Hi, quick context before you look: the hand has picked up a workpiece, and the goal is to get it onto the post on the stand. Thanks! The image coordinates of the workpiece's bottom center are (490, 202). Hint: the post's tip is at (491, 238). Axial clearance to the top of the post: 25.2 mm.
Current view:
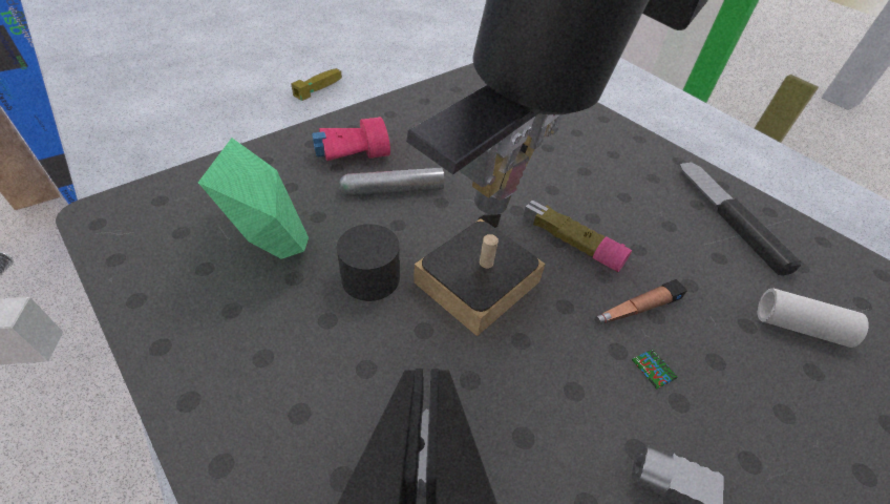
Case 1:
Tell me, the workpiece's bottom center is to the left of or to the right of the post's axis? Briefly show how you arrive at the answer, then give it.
Bottom at (490, 202), post at (491, 238)
Gap along the axis ≈ 25.2 mm
Pushed straight on, it lands at (484, 235)
Its miss has a component of 6.7 px left
Scale that way ≈ 1.74 px/mm
Offset = 6.7 / 1.74 = 3.9 mm
Answer: Left
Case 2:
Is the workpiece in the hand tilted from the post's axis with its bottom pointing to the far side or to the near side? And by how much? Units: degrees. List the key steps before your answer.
Bottom at (490, 202)
10 mm back along its center line: (495, 189)
If it were straight, that would be at (493, 187)
The difference has a component of 0.6 px to the near side
At about 1.22 px/mm, that's 0.6 / 1.22 = 0.5 mm
Its back end leans asin(0.5 / 10) = 3° that way, so its bottom points to the far side
Answer: 3 deg to the far side
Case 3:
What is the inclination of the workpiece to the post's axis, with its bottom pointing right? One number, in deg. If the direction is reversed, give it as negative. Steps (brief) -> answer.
Bottom at (490, 202)
10 mm back along its center line: (495, 189)
If it were straight, that would be at (493, 187)
The difference has a component of 2.5 px right
At about 1.92 px/mm, that's 2.5 / 1.92 = 1.3 mm
Its back end leans asin(1.3 / 10) = 7° that way, so its bottom points left
Answer: -7
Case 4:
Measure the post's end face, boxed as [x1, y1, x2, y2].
[485, 234, 496, 242]
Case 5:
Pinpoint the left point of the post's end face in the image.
(485, 237)
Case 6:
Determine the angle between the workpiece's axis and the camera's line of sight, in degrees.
47
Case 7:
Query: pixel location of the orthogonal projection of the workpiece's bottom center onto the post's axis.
(497, 205)
